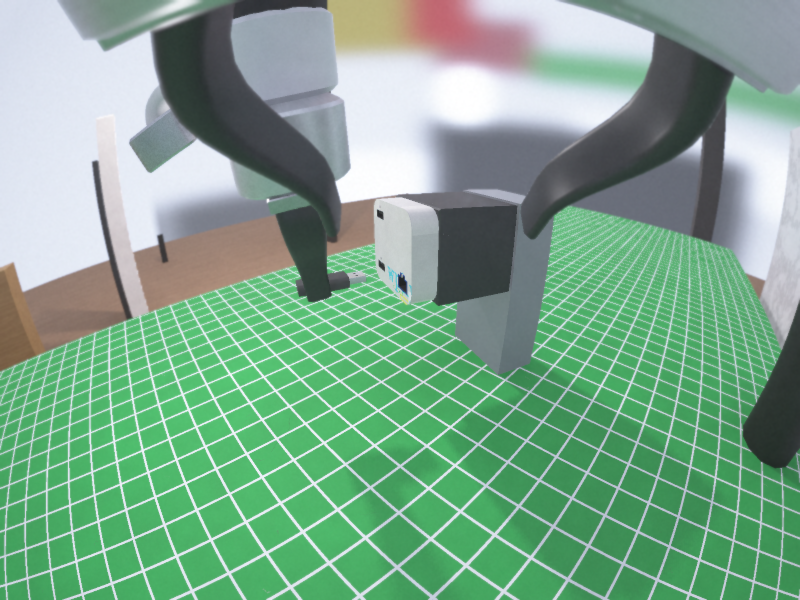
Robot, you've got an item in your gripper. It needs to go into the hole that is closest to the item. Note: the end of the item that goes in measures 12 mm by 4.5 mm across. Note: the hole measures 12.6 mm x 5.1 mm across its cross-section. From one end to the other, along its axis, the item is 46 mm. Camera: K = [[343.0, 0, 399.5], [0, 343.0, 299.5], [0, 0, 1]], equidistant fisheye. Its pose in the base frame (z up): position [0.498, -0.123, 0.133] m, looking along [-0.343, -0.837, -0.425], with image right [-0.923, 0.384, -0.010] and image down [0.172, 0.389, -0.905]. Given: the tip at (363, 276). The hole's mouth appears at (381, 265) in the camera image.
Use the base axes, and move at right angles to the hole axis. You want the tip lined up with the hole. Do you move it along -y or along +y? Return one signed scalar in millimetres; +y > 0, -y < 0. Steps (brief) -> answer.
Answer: Move toward the bottom of the picture ≈ -5.3 mm, along [0.00, 0.36, -0.93]
Move to the far side ≈ -3.8 mm, along [0.00, -0.93, -0.36]
y: -5.3 × 0.36 + -3.8 × -0.93 = 1.6 mm
Final answer: 1.6
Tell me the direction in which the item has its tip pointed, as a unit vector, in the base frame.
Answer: [-1.00, 0.01, 0.02]
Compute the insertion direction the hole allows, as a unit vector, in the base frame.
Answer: [-1.00, 0.00, 0.00]
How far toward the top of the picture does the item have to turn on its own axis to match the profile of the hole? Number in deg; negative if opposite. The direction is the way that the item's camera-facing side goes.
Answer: -3
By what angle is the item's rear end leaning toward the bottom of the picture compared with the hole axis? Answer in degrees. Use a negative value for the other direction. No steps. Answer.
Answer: 1
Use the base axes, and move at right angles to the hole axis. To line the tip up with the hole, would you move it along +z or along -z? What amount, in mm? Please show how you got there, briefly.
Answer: Move toward the bottom of the picture ≈ -5.3 mm, along [0.00, 0.36, -0.93]
Move to the far side ≈ -3.8 mm, along [0.00, -0.93, -0.36]
z: -5.3 × -0.93 + -3.8 × -0.36 = 6.3 mm
Final answer: 6.3 mm +z
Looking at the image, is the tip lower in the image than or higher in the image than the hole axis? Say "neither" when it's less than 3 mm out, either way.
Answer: Lower
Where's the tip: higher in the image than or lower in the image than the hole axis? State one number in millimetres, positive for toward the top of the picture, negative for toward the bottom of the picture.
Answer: -5.3
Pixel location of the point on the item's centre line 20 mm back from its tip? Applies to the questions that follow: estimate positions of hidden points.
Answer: (335, 281)
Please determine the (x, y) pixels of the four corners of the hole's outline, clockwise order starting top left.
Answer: (378, 259), (384, 264), (384, 272), (378, 266)
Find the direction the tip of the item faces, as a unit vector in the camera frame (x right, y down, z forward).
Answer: [0.93, -0.19, 0.33]
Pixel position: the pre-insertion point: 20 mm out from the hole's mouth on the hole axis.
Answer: (353, 269)
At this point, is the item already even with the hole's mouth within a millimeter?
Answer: No
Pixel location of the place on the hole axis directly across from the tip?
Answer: (364, 268)
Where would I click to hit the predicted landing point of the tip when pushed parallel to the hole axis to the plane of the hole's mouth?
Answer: (381, 273)
